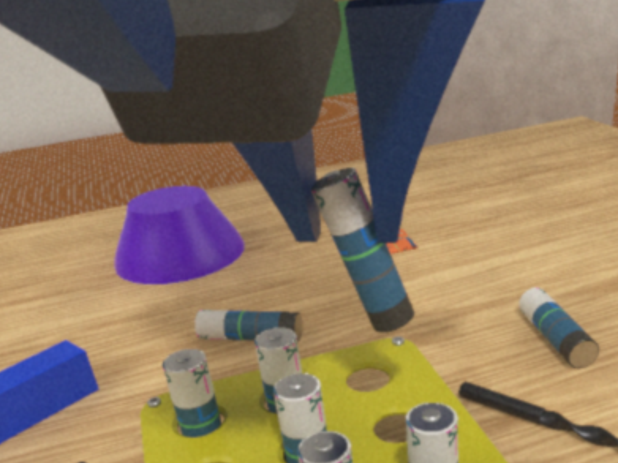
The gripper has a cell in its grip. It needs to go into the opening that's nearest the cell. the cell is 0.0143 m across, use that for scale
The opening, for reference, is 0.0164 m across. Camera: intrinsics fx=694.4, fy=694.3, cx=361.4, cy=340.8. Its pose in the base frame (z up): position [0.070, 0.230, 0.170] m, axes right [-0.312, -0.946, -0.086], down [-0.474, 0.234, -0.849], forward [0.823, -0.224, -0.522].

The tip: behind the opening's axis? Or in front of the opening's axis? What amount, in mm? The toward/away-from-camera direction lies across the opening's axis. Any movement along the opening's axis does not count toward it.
9.9 mm behind
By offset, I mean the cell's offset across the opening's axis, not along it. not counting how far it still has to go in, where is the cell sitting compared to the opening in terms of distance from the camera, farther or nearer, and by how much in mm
farther, 9.9 mm
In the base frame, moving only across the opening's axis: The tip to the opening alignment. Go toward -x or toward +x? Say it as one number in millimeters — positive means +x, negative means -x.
-8.9
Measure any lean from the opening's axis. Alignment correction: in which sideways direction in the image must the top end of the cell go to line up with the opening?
Right
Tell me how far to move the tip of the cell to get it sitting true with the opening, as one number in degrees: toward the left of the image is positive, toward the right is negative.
17°
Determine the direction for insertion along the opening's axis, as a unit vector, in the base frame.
[0.00, 0.00, -1.00]
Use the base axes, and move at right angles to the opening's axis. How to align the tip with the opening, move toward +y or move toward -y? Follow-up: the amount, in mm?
4.5 mm +y
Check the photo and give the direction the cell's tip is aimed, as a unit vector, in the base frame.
[-0.13, -0.27, -0.95]
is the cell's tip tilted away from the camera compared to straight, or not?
no
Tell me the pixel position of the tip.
[394, 320]
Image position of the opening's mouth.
[397, 424]
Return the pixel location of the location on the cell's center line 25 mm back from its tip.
[364, 253]
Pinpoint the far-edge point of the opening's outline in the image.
[396, 409]
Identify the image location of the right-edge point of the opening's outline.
[421, 422]
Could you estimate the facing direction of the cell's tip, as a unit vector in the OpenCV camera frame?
[0.38, 0.81, 0.45]
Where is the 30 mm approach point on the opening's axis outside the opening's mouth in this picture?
[391, 348]
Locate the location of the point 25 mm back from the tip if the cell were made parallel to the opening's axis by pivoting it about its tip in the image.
[389, 249]
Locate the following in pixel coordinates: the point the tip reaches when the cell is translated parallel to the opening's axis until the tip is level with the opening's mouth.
[400, 406]
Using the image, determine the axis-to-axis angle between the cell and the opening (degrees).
17
